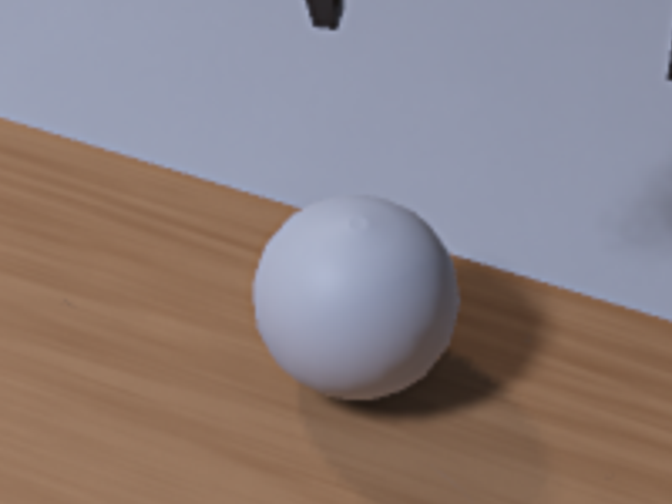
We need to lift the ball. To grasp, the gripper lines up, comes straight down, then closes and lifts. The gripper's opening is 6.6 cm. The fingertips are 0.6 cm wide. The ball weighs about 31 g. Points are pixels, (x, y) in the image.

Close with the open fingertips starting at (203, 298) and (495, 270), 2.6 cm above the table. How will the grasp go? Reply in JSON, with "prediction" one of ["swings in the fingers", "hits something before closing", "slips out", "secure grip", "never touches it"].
{"prediction": "secure grip"}
